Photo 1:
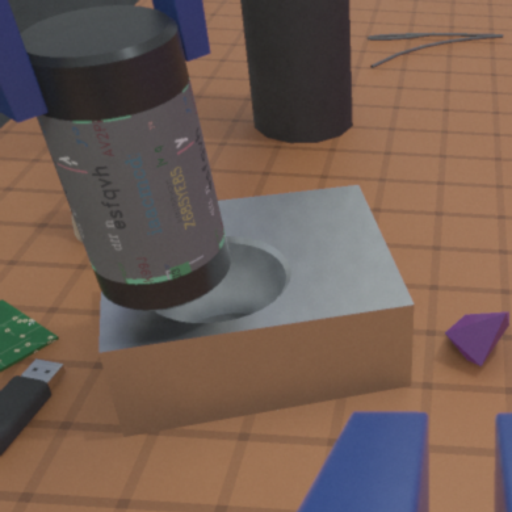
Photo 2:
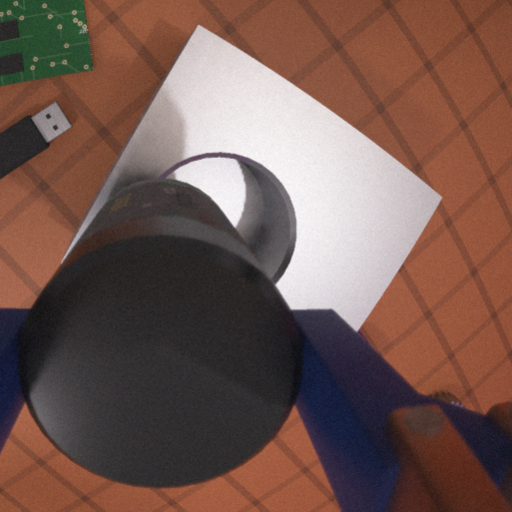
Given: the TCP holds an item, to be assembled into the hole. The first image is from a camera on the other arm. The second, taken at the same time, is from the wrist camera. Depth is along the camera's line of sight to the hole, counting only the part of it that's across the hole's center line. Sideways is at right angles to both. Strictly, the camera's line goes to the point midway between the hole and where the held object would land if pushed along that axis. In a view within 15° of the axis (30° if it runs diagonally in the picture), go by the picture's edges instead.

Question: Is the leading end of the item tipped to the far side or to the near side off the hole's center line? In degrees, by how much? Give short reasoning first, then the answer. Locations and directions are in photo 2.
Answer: Leading end at [160, 249]
50 mm back along its center line: [160, 303]
If it were straight, that would be at [174, 311]
The difference has a component of 12.1 px to the near side
At about 4.2 px/mm, that's 12.1 / 4.2 = 2.9 mm
Its back end leans asin(2.9 / 50) = 3° that way, so its leading end points to the far side
Answer: 3° to the far side
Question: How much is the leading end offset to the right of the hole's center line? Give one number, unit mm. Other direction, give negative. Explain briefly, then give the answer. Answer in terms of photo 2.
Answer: Leading end at [160, 249], hole at [217, 235]
Gap along the axis ≈ 11.7 mm
Pushed straight in, it lands at [158, 240]
Its miss has a component of 55.9 px left
Scale that way ≈ 2.97 px/mm
Offset = 55.9 / 2.97 = 18.8 mm
Answer: -18.8
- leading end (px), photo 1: [167, 274]
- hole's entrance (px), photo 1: [216, 276]
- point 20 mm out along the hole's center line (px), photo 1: [209, 231]
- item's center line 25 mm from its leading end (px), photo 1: [149, 214]
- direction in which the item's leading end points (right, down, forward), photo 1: [0.03, 0.77, 0.64]
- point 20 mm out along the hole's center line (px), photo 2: [228, 251]
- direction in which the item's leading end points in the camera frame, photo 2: [0.05, -0.23, 0.97]
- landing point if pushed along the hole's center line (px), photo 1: [172, 300]
